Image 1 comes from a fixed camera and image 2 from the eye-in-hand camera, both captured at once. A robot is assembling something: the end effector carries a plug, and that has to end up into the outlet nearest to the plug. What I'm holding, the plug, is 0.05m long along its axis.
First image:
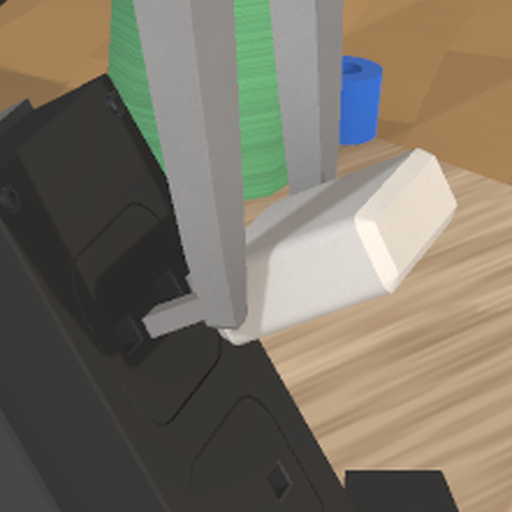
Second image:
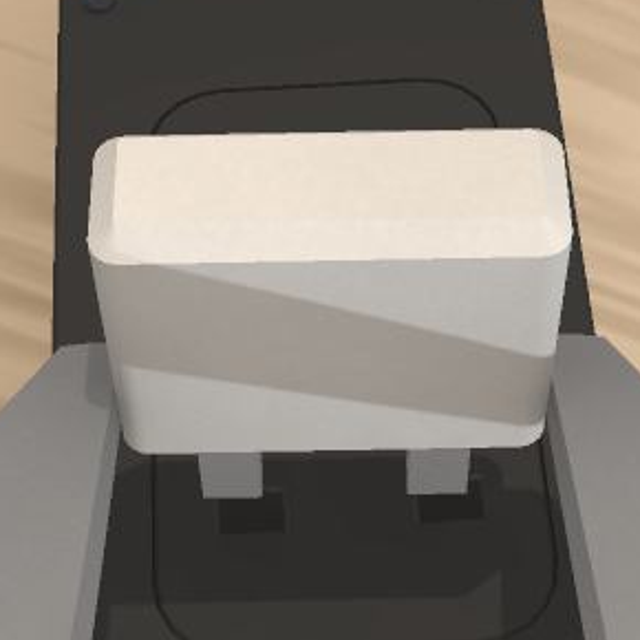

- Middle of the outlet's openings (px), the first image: (149, 310)
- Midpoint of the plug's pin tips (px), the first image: (173, 301)
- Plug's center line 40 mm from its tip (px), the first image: (366, 231)
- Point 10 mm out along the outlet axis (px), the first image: (193, 291)
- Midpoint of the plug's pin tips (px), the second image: (334, 482)
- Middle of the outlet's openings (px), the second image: (350, 505)
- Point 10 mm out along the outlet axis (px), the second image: (350, 460)
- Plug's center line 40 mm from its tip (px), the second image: (330, 249)
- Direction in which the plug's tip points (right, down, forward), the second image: [0.01, 0.56, 0.83]
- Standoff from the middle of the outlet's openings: 4 mm
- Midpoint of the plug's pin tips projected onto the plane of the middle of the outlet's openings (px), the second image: (335, 501)
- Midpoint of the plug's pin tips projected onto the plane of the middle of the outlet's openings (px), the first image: (153, 310)
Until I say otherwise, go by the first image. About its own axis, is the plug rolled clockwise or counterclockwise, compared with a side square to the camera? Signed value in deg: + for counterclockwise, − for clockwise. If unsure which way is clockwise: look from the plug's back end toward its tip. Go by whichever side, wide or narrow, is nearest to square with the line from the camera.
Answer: 12
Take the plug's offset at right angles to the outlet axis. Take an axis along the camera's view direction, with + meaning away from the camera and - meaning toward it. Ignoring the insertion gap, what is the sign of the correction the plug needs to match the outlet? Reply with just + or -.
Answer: -
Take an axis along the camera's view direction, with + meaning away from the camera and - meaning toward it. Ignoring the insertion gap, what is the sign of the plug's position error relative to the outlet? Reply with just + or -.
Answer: +
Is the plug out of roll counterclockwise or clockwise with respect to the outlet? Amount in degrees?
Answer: Clockwise, 3°
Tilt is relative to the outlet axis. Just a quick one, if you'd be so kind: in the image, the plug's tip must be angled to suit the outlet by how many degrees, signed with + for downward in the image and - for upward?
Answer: +3°
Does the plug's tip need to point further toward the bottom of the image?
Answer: Yes
